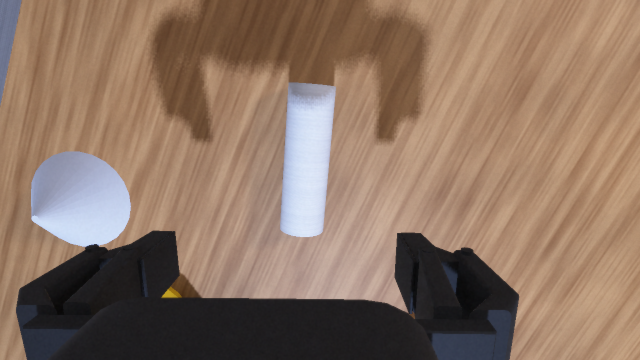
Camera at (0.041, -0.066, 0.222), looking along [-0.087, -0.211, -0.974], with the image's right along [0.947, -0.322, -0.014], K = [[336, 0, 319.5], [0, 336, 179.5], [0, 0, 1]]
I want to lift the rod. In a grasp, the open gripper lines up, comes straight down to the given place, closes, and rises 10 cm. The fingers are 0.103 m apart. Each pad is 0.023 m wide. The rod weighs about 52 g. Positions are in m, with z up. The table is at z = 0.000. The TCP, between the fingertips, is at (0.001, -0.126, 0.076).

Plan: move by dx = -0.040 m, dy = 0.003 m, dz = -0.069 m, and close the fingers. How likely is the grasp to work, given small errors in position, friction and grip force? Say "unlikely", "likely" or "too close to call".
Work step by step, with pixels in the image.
Open fingertips: (165, 221) and (316, 222)
Their height above the table: 0.006 m
Way in: a finger hits the rod at (316, 216).
Answer: unlikely
